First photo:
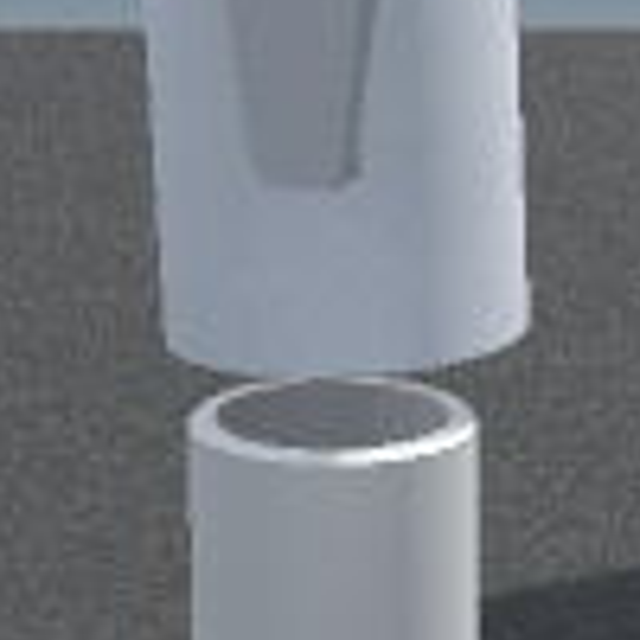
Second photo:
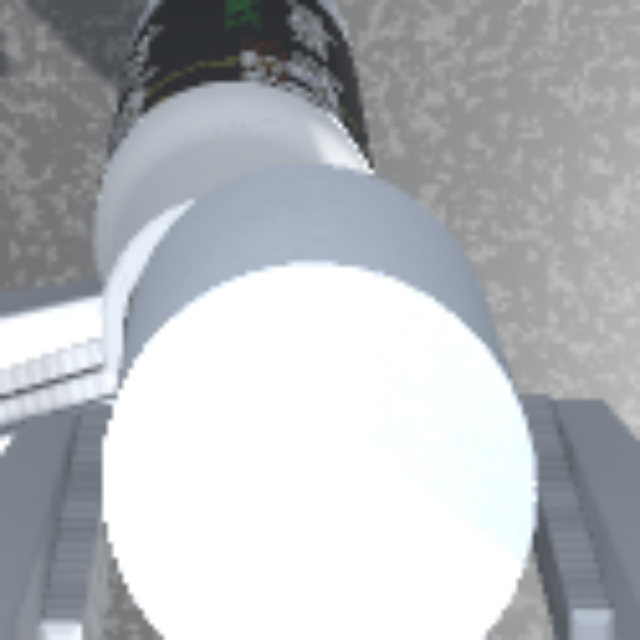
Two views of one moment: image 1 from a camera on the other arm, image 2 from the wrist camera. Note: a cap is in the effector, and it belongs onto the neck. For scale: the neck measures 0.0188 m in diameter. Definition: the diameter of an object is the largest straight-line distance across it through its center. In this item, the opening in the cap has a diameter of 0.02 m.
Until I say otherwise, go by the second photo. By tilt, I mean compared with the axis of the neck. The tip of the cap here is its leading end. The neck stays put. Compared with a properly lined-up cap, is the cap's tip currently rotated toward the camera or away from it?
The tip is rotated 3° away from the camera.
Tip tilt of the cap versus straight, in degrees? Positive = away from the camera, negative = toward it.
+3°
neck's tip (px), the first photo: (332, 414)
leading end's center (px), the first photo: (346, 332)
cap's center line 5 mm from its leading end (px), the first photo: (343, 259)
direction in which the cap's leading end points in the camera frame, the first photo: [0.05, 0.99, 0.16]
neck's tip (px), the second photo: (235, 333)
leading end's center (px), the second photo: (308, 347)
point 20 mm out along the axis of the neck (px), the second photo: (233, 442)
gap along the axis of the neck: 4.2 mm
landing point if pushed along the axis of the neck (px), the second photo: (307, 326)
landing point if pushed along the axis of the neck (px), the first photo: (347, 393)
